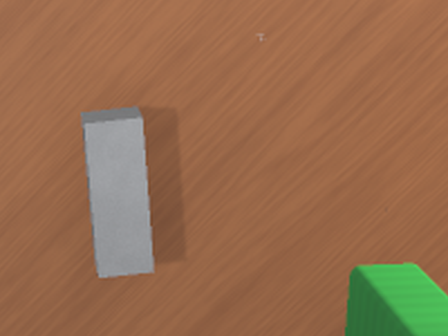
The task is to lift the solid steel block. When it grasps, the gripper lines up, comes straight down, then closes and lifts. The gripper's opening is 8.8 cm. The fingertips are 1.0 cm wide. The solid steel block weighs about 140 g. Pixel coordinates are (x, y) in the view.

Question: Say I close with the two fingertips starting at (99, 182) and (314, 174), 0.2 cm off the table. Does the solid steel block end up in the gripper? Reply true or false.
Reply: false
